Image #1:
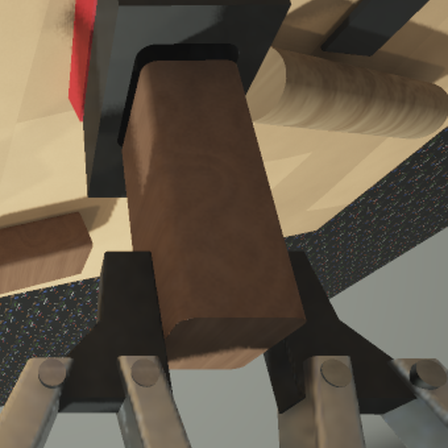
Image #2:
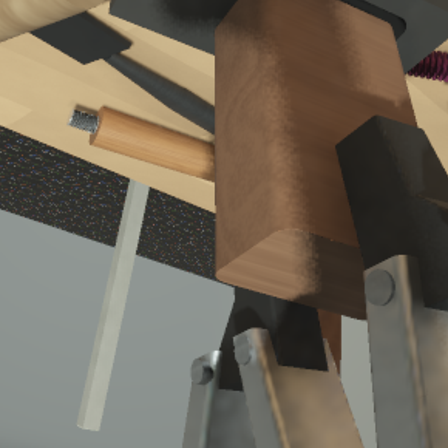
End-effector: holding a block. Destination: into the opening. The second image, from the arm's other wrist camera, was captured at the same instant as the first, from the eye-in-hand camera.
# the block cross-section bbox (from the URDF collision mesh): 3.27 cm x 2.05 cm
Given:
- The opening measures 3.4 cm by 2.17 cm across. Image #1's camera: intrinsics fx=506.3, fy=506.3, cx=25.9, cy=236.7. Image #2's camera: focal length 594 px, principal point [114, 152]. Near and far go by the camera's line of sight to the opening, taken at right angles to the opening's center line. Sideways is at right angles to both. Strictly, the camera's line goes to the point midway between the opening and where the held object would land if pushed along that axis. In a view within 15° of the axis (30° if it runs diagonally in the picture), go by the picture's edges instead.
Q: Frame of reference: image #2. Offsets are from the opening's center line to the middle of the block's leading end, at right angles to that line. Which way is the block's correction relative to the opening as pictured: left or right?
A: Right

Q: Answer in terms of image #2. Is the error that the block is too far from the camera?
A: No

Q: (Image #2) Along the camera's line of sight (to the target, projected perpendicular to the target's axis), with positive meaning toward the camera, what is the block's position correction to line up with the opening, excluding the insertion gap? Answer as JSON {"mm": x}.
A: {"mm": -1.1}
